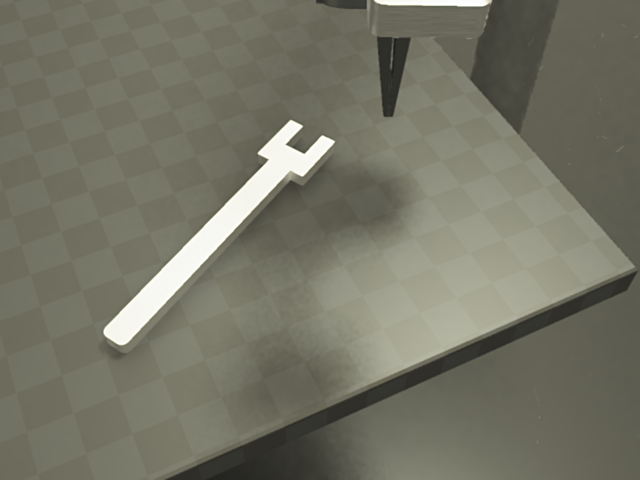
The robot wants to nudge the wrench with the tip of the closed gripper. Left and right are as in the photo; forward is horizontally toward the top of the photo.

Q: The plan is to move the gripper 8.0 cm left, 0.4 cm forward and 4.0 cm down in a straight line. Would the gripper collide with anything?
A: No.
